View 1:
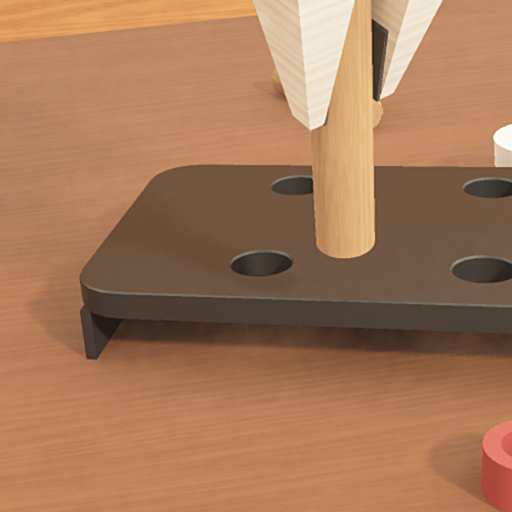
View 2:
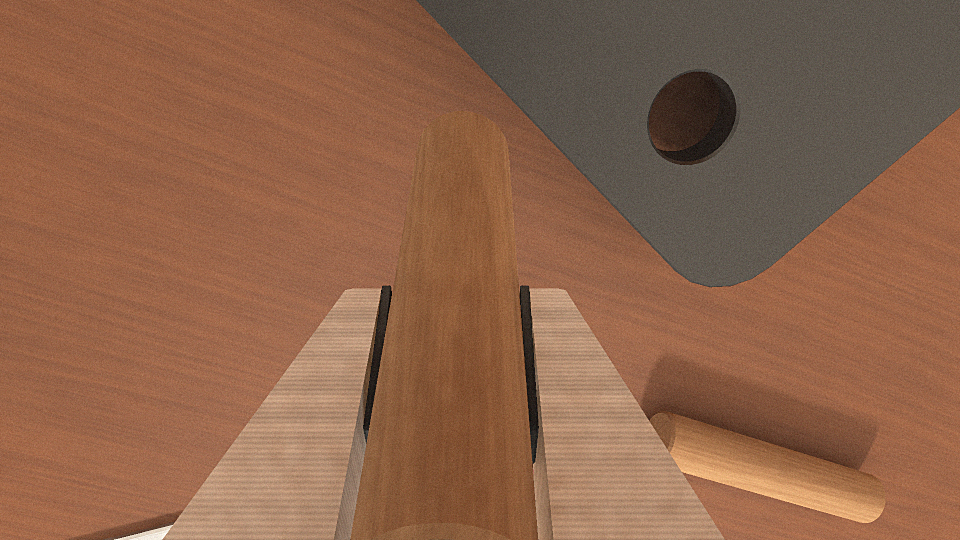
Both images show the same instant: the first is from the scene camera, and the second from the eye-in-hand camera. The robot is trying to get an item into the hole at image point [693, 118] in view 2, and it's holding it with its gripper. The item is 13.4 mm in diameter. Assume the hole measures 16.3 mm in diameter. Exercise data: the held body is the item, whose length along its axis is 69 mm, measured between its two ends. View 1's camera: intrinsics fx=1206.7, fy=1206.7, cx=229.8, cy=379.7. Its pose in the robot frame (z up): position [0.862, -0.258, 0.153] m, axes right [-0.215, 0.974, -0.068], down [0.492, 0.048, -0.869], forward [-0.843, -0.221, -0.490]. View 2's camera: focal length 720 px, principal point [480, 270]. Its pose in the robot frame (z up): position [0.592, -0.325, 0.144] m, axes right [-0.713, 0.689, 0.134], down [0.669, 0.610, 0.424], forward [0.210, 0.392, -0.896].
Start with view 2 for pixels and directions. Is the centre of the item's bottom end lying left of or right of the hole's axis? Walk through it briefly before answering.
Tip at [462, 152], hole at [693, 118]
Gap along the axis ≈ 19.4 mm
Pushed straight in, it lands at [449, 120]
Its miss has a component of 244.3 px left
Scale that way ≈ 5.58 px/mm
Offset = 244.3 / 5.58 = 43.8 mm
Answer: left
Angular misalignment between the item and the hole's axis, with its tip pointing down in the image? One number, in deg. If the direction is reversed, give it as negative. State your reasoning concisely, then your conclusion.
Tip at [462, 152]
50 mm back along its center line: [451, 392]
If it were straight, that would be at [529, 316]
The difference has a component of 76.3 px down in the image
At about 9.8 px/mm, that's 76.3 / 9.8 = 7.8 mm
Its tail end leans asin(7.8 / 50) = 9° that way, so its tip points up in the image
Answer: -9
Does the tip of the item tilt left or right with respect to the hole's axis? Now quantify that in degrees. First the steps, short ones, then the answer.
Tip at [462, 152]
50 mm back along its center line: [451, 392]
If it were straight, that would be at [529, 316]
The difference has a component of 75.6 px left
At about 11.39 px/mm, that's 75.6 / 11.39 = 6.6 mm
Its tail end leans asin(6.6 / 50) = 8° that way, so its tip points right
Answer: right, 8°
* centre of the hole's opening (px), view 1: [484, 268]
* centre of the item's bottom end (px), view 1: [345, 243]
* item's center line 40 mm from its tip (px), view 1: [340, 86]
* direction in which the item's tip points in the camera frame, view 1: [0.09, 0.75, 0.66]
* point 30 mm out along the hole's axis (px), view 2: [778, 168]
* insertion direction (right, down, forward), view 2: [-0.13, -0.42, 0.90]
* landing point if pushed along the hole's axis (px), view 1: [347, 318]
